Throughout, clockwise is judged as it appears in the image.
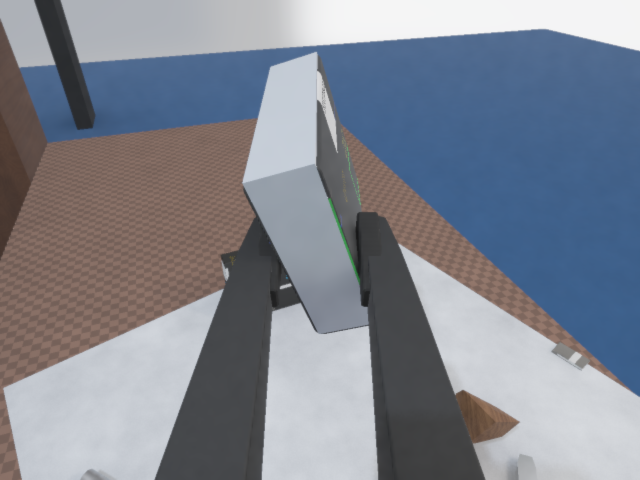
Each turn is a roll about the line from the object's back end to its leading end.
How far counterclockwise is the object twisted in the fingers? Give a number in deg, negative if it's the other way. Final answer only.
17.3

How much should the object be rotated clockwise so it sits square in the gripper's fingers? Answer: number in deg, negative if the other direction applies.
17.3
